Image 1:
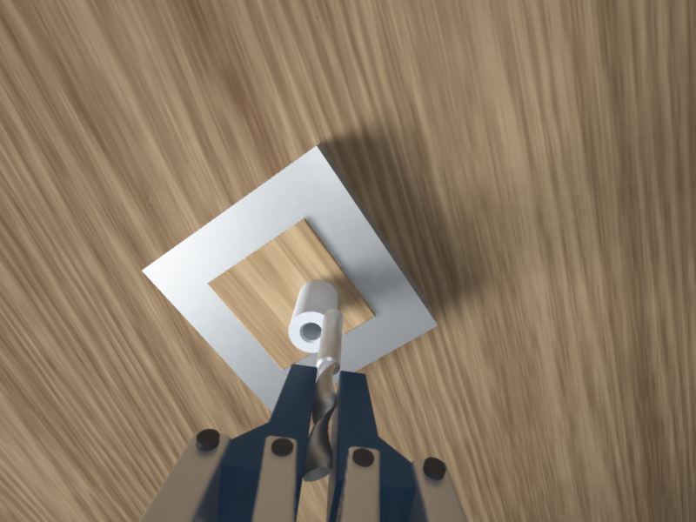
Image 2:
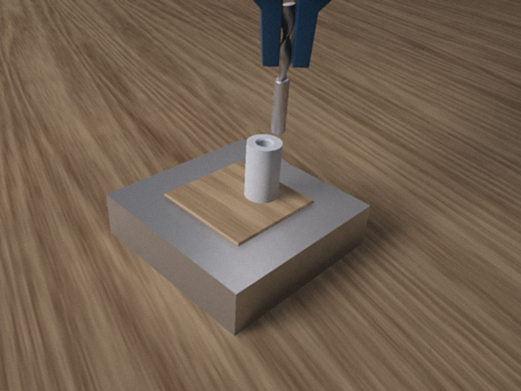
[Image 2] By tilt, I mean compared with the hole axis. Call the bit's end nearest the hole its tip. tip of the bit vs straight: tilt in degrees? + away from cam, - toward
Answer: +4°
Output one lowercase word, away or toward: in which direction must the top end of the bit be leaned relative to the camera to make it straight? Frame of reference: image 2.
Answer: away
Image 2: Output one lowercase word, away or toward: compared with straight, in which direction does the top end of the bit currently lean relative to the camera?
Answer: toward
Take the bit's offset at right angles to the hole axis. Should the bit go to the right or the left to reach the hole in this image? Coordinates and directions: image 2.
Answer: The left
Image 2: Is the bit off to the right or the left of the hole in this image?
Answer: The right
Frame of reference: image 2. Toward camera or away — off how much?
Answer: 10.3 mm away from the camera.
